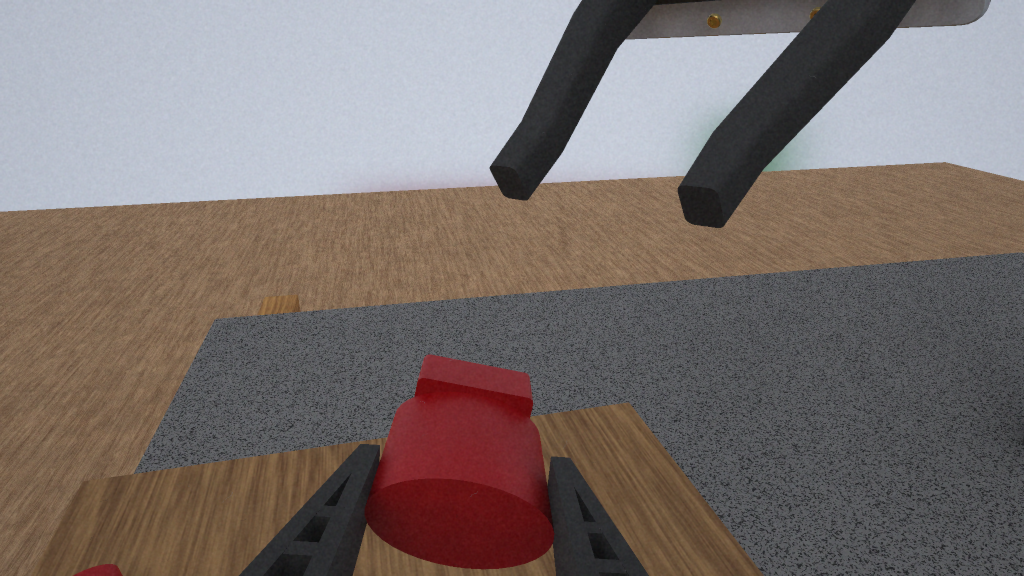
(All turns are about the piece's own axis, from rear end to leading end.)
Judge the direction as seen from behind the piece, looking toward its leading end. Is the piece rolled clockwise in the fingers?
yes
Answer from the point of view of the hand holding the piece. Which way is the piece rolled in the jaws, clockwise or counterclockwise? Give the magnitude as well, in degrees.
clockwise, 7 degrees
